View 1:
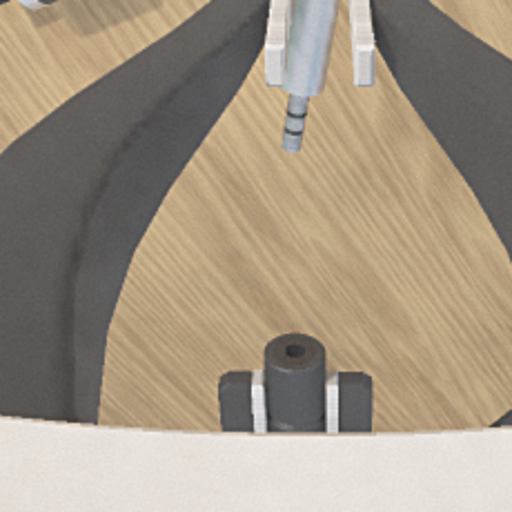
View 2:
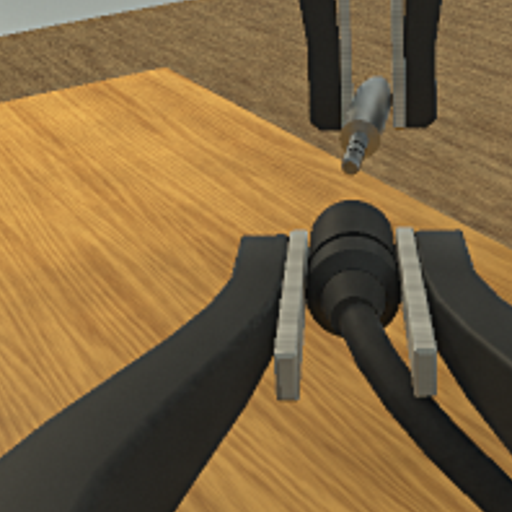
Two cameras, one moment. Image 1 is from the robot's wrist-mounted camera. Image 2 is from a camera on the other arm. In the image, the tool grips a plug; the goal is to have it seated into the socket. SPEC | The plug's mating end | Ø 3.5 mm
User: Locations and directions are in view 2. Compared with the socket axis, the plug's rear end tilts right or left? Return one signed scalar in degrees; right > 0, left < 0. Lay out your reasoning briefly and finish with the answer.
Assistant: Tip at (350,167)
30 mm back along its center line: (369,110)
If it were straight, that would be at (349,130)
The difference has a component of 20.9 px right
At about 4.86 px/mm, that's 20.9 / 4.86 = 4.3 mm
Its rear end leans asin(4.3 / 30) = 8° that way, so its tip points left
So: 8

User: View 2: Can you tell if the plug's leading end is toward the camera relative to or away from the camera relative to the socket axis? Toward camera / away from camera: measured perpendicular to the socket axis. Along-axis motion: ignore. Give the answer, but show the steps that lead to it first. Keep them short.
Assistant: View 2: tip at (350,167), socket at (351,239)
View 1: tip at (290,148), socket at (294,351)
Let g be the gap along the axis, d the offset away from view 2's camera, and s the offset to the right in view 2
s ≈ 0.1 mm
In view 2 it looks 13.0 mm out along the axis: 0.31 g - 0.95 d = 13.0
In view 1 it looks 35.0 mm out along the axis: 0.75 g + 0.66 d - 0.02 s = 35.0
Solving: g = 45.6 mm, d = 1.2 mm
So: Away

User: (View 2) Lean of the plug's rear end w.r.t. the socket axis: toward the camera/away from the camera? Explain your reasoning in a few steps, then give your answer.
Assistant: Tip at (350,167)
30 mm back along its center line: (369,110)
If it were straight, that would be at (349,130)
The difference has a component of 20.3 px toward the camera
At about 4.77 px/mm, that's 20.3 / 4.77 = 4.3 mm
Its rear end leans asin(4.3 / 30) = 8° that way, so its tip points away from the camera
So: Toward
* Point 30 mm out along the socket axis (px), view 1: (291,226)
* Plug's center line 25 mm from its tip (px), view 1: (310,26)
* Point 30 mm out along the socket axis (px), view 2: (350,183)
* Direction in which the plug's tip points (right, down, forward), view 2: [-0.09, 0.36, -0.93]
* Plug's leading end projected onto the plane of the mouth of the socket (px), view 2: (352,247)
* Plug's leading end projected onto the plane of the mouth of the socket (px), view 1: (295,347)
